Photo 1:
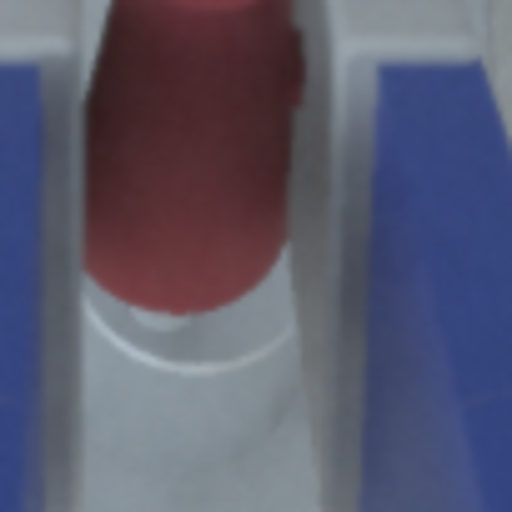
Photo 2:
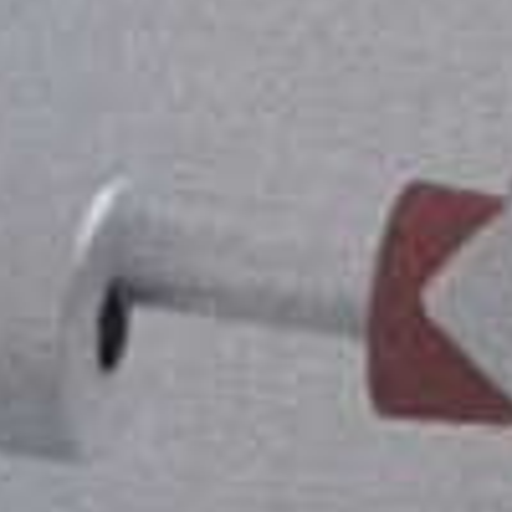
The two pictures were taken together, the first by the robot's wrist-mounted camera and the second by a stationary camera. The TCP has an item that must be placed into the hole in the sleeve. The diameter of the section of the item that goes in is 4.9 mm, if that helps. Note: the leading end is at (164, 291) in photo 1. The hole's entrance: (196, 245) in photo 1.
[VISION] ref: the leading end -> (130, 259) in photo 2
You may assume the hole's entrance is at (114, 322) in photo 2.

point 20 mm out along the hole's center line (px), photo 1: (208, 117)
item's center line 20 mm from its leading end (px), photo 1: (181, 168)
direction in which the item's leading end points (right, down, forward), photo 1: [-0.02, 0.48, 0.88]
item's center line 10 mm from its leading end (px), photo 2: (312, 285)
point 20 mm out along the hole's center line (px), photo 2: (486, 375)
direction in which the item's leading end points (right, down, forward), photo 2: [-0.94, -0.13, 0.31]
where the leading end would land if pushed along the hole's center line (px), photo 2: (126, 259)
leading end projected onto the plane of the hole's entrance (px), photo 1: (164, 292)
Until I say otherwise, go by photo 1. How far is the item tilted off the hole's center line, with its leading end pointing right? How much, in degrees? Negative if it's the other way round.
-1
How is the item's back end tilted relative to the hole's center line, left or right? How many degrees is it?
1° right
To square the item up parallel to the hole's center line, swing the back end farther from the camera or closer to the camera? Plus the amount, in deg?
0°
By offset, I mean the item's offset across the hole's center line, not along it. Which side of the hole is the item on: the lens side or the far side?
the lens side
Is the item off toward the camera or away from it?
toward
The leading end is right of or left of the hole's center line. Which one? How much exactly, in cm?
0.16 cm left
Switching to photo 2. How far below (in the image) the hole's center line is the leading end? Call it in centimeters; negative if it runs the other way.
-0.34
